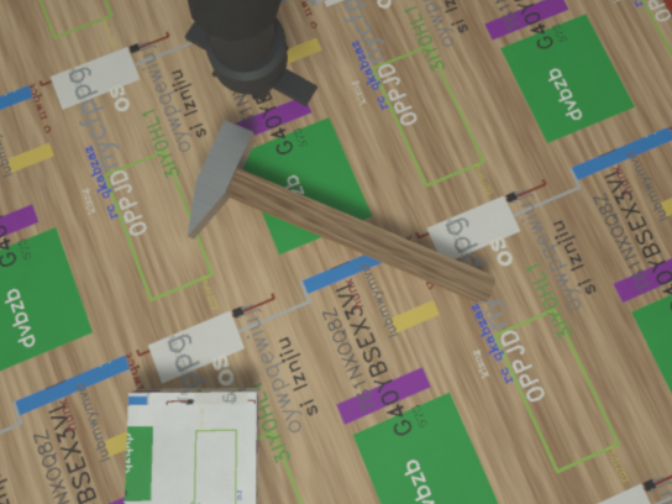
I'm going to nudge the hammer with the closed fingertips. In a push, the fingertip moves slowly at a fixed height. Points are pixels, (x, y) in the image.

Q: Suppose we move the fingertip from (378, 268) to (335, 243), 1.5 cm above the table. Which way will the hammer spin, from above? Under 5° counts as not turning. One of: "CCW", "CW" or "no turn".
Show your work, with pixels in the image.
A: In the image, it goes mostly left.
The center of mass is at (238, 181).
The push's line passes through the center of mass.
Pushing left, through the center of mass, slides it with almost no turn.
Answer: no turn
